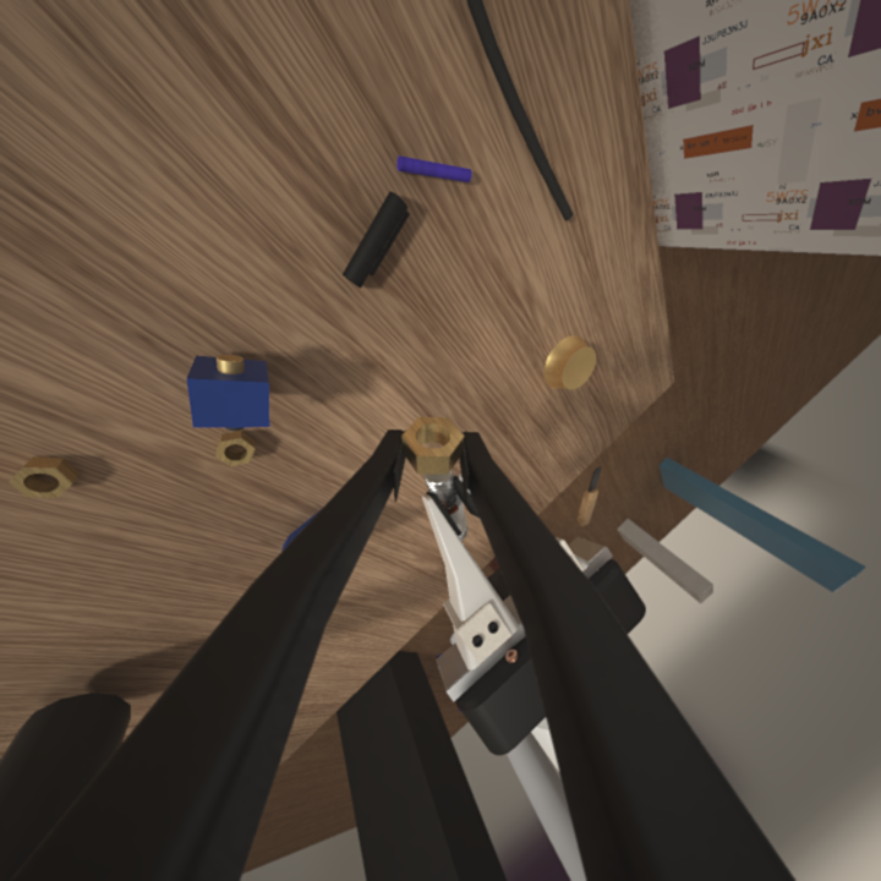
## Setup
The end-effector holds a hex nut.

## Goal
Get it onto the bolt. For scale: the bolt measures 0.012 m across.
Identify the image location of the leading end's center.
(432, 454)

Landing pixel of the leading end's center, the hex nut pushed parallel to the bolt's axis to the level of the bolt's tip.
(437, 471)

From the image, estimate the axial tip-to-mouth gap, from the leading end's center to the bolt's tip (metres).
0.0134

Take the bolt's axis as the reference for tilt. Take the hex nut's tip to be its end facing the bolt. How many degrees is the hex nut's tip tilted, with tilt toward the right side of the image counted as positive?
-11°

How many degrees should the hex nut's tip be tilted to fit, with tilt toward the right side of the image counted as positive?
11°

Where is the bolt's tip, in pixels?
(437, 471)

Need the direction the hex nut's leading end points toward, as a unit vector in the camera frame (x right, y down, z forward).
[-0.03, 0.69, 0.72]

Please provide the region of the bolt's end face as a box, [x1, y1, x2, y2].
[423, 459, 451, 484]

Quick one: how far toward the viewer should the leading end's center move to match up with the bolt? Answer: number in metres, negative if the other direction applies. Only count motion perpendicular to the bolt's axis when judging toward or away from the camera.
+0.0001

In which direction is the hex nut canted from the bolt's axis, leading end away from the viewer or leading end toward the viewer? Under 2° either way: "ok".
toward

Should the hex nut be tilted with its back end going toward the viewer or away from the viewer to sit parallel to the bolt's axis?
toward

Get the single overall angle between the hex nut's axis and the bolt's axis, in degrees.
13
